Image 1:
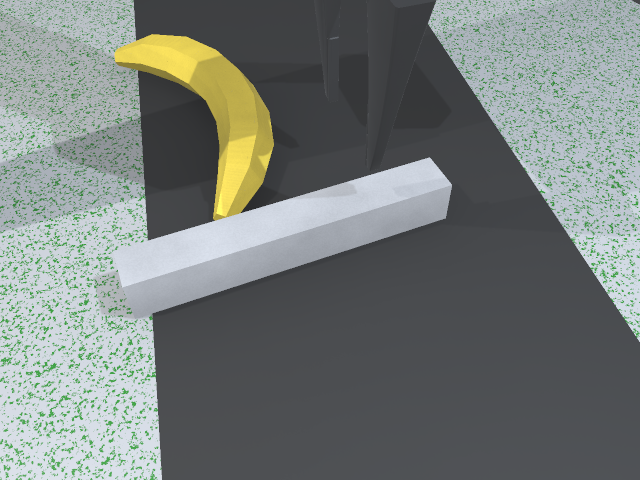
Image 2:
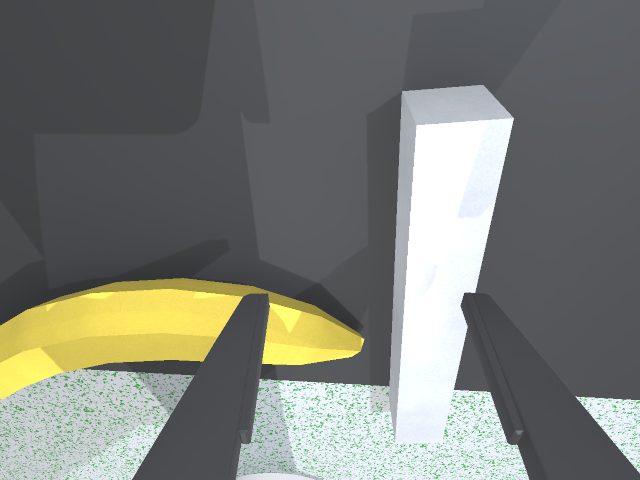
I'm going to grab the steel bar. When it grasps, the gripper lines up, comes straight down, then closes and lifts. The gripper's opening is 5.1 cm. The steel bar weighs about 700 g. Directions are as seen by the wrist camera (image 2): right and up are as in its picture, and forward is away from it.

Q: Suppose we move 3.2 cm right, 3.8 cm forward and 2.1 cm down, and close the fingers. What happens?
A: The fingers miss it, and close on air.

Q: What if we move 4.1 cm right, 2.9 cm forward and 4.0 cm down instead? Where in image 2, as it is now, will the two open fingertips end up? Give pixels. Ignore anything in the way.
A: (401, 404) and (554, 405)
